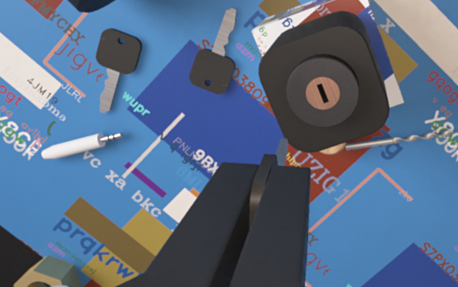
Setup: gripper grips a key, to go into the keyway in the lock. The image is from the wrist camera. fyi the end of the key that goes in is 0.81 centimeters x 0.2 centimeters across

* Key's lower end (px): [285, 146]
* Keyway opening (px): [322, 93]
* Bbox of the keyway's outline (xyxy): [316, 83, 329, 103]
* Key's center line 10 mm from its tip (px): [280, 158]
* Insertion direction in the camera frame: [0.02, -0.27, 0.96]
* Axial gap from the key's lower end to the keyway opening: 44.7 mm
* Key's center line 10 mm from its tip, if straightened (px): [280, 158]
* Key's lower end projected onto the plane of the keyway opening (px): [299, 104]

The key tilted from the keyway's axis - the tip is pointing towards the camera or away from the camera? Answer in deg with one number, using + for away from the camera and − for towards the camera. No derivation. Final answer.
0

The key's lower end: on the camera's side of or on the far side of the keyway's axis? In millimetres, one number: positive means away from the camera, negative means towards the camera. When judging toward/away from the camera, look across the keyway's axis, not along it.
7.2

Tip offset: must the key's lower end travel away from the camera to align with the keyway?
No

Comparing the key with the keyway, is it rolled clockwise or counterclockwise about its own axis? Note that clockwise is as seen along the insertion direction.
Clockwise

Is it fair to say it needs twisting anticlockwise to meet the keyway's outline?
Yes
